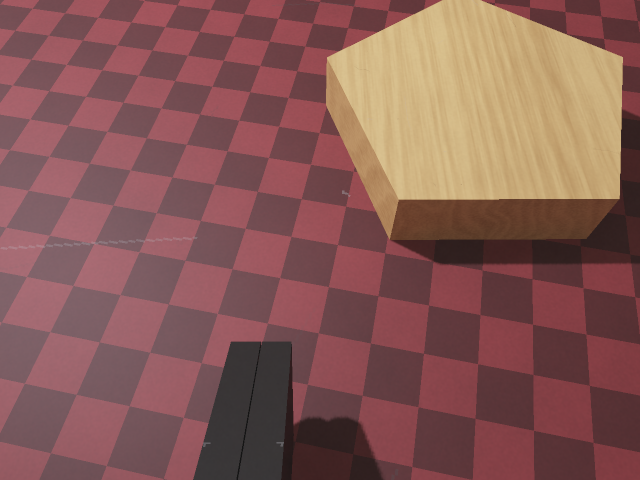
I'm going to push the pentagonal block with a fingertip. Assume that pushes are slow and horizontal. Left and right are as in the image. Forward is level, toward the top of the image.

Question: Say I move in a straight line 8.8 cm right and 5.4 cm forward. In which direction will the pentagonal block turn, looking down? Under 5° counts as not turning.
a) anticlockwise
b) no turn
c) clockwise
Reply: a
